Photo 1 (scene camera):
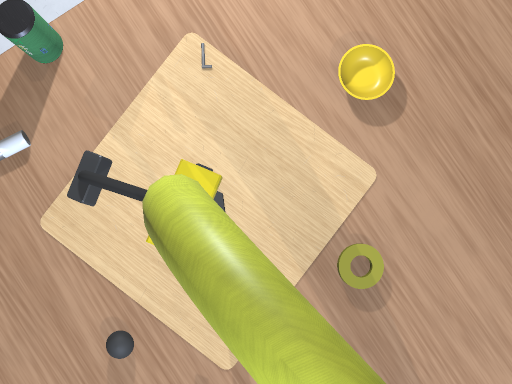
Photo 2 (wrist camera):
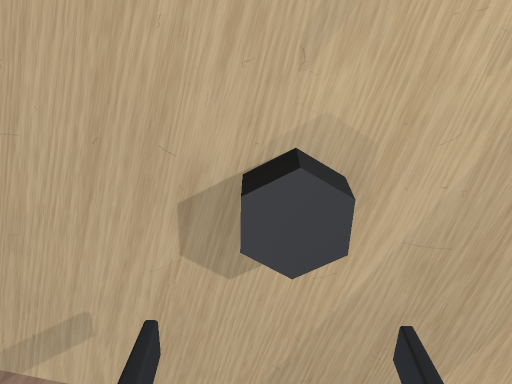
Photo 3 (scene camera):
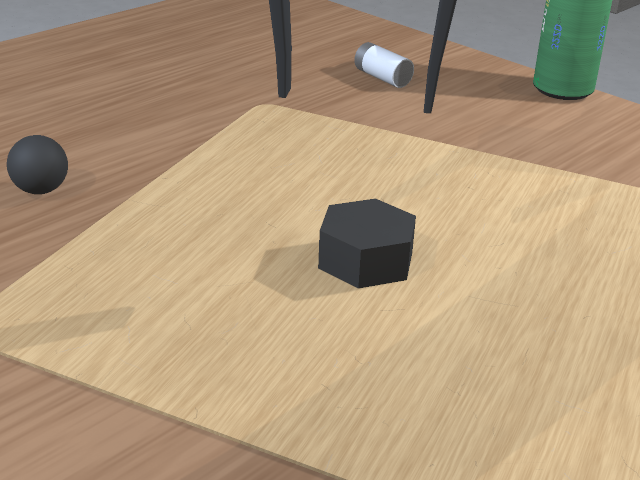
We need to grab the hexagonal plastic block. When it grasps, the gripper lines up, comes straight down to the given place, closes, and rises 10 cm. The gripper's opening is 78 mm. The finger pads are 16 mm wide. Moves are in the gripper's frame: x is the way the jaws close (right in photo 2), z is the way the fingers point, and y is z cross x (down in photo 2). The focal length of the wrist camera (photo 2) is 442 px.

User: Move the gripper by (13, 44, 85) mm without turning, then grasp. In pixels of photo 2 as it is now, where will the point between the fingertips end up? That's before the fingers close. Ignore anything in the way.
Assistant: (290, 289)

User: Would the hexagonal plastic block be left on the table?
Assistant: Yes.
